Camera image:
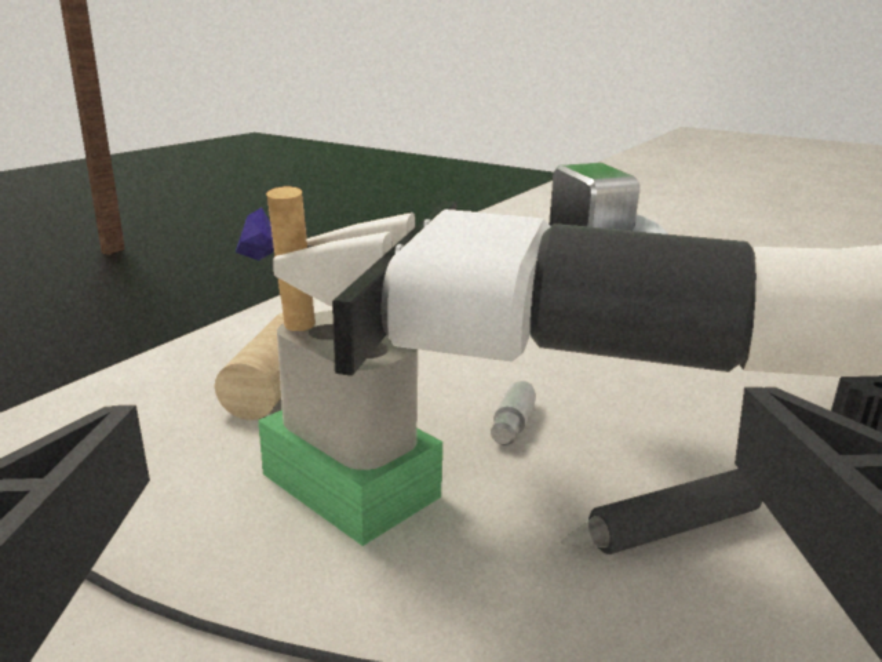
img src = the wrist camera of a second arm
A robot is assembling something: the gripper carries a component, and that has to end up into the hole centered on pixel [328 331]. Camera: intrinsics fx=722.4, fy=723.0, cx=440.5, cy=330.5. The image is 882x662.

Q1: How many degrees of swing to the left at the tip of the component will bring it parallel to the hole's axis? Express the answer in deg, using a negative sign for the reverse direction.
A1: 3.0

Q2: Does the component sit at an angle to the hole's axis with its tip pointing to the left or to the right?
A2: right

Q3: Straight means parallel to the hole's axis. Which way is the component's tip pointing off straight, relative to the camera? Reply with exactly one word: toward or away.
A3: away

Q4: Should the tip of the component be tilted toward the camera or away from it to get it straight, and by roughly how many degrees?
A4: Toward the camera, 6.8°

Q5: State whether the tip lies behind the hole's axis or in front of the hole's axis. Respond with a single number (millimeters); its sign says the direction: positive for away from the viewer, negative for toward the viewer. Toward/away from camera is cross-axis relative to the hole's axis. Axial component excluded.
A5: 5.2

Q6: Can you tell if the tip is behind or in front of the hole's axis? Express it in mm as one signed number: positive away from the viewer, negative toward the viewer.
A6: 5.2

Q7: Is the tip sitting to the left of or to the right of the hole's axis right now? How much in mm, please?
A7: 10.8 mm left

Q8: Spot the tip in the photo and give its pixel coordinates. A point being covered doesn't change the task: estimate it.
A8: [299, 323]

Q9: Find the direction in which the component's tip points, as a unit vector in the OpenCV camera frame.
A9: [0.00, 0.86, 0.51]

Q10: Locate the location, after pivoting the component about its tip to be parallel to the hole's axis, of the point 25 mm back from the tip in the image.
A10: [296, 261]

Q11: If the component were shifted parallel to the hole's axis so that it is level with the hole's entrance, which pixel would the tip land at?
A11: [300, 327]
